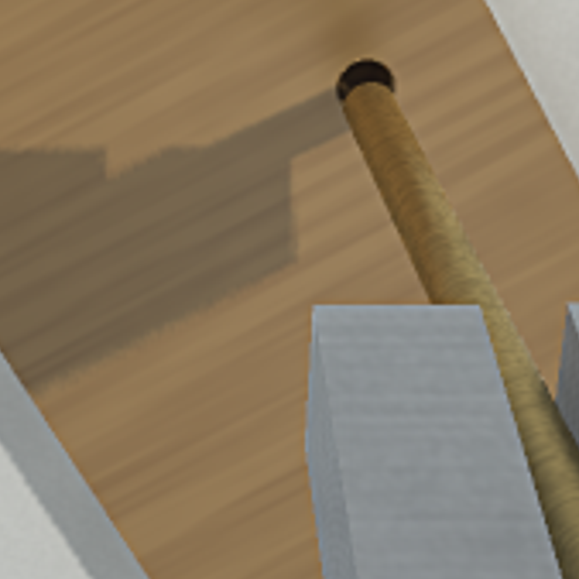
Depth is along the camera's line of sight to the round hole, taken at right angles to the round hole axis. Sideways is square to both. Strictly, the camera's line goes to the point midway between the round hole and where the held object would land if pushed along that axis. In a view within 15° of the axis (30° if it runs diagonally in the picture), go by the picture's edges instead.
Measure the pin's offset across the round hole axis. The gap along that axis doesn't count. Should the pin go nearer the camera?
Yes

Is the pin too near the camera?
No

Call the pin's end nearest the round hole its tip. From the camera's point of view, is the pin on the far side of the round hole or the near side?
The far side

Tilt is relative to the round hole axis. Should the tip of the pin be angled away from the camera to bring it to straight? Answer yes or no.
yes
